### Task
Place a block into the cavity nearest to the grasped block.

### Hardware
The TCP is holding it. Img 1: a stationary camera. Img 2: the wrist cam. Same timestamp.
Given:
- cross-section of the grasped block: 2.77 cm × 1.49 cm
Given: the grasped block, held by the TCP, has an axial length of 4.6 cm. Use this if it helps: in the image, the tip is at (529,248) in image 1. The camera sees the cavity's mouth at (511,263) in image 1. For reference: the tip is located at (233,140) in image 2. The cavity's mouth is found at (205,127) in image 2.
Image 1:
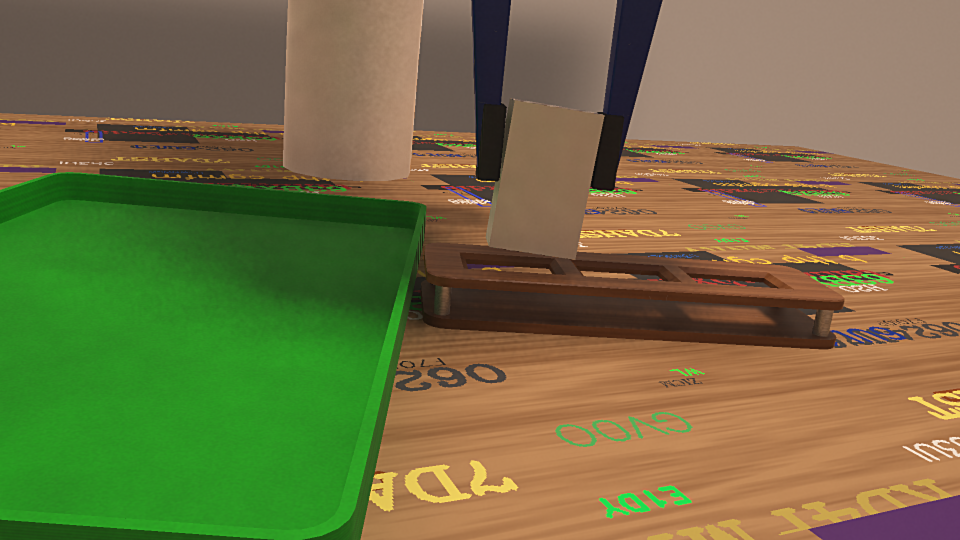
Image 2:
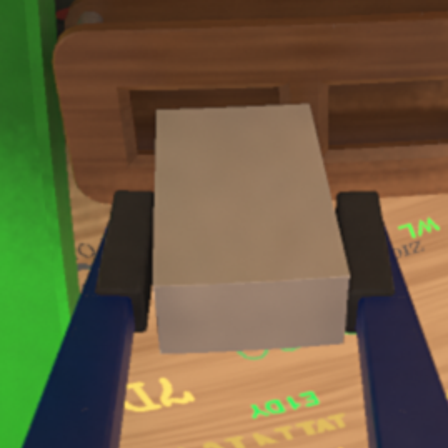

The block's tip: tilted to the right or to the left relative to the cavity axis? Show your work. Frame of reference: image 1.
Tip at (529,248)
30 mm back along its center line: (546,156)
If it were straight, that would be at (539,155)
The difference has a component of 7.0 px to the right
At about 3.2 px/mm, that's 7.0 / 3.2 = 2.2 mm
Its back end leans asin(2.2 / 30) = 4° that way, so its tip points to the left
=> Left
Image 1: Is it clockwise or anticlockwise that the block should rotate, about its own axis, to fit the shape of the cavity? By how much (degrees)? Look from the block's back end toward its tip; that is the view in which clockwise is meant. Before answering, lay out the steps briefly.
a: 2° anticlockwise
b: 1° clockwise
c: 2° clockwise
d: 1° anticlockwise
Across its tip, its midline runs from (487,242) to (571,254)
Matched to the cavity, that would run from (487,242) to (570,254)
So it's rolled about 2° clockwise
=> a
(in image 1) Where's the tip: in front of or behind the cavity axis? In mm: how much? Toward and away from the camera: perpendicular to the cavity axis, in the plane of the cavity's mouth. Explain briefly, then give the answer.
Image 1: tip at (529,248), cavity at (511,263)
Image 2: tip at (233,140), cavity at (205,127)
Let g be the gap along the axis, d the offset away from image 1's camera, and s the offset to the right in image 1
s ≈ 5.3 mm
In image 1 it looks 5.4 mm out along the axis: 0.97 g + 0.26 d = 5.4
In image 2 it looks 2.0 mm out along the axis: 0.6 g - 0.8 d + 0.03 s = 2.0
Solving: g = 5.1 mm, d = 1.6 mm
=> Behind, 1.6 mm
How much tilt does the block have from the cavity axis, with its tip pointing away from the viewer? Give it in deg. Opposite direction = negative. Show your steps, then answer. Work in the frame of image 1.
If it were straight, the block would be seen about 76° from end-on
It's seen about 79° from end-on
Its back end leans 79 - 76 = 3° away from the viewer, so its tip points toward the viewer
=> -3
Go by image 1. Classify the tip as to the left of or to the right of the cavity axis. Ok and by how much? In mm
Right, 5.3 mm
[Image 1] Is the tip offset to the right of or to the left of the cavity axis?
Right
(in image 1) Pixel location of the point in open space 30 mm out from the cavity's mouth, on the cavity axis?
(521,171)
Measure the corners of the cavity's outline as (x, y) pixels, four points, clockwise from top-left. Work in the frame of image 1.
(465,254), (550,259), (558,272), (469,267)
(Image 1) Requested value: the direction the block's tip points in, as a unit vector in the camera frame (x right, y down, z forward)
[-0.17, 0.96, 0.23]
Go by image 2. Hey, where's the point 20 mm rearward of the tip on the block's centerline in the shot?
(240,208)
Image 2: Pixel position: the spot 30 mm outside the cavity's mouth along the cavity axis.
(197,234)
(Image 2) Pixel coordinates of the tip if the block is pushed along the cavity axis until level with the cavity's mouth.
(234,124)
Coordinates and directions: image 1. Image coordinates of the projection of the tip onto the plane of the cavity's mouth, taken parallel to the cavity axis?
(527,263)
